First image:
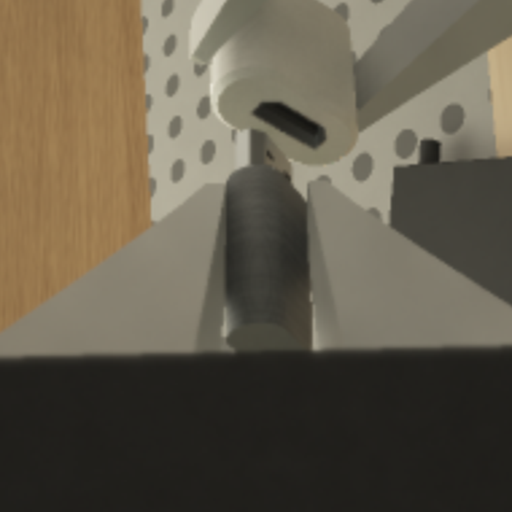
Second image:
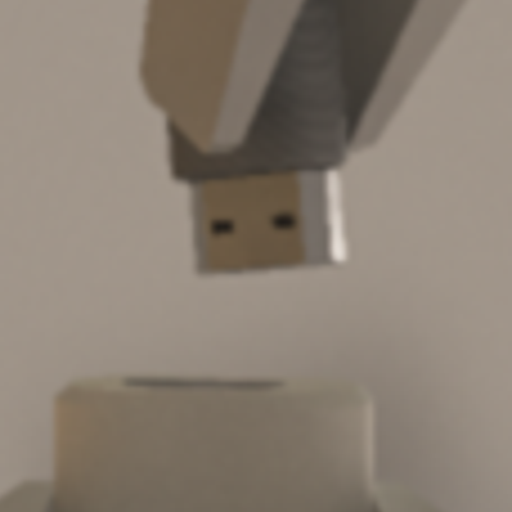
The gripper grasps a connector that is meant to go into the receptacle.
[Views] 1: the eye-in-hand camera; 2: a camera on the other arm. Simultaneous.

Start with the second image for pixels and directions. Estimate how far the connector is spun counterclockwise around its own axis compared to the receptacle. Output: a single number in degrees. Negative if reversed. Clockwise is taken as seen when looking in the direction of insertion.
-24
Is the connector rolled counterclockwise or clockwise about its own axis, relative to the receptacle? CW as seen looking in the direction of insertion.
Clockwise
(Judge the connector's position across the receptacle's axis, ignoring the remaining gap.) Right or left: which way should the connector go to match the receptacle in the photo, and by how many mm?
Left, 6 mm
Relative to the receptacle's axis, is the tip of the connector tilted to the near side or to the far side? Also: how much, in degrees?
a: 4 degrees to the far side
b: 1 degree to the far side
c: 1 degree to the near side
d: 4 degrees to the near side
d
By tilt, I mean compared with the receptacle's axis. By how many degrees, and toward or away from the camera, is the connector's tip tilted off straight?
4 degrees, toward the camera.
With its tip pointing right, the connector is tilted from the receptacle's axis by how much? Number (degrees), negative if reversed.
+5
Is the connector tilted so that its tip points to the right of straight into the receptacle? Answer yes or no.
yes
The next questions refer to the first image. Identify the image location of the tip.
(266, 150)
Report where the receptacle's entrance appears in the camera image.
(292, 123)
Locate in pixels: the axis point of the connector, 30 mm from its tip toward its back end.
(269, 301)
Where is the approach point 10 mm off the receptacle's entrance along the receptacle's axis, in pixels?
(293, 161)
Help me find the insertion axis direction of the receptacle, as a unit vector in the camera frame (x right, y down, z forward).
[-0.01, -0.65, 0.76]
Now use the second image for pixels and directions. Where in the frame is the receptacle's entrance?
(203, 384)
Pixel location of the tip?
(265, 270)
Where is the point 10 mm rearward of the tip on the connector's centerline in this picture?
(258, 163)
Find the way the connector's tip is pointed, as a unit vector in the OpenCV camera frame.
[0.07, 1.00, -0.01]
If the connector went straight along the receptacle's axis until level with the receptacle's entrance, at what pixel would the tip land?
(264, 384)
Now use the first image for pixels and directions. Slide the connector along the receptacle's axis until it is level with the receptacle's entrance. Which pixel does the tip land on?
(267, 108)
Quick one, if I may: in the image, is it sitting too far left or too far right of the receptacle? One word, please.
left
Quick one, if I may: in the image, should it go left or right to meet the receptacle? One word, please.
right
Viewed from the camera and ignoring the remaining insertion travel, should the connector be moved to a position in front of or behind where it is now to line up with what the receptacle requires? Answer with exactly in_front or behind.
behind
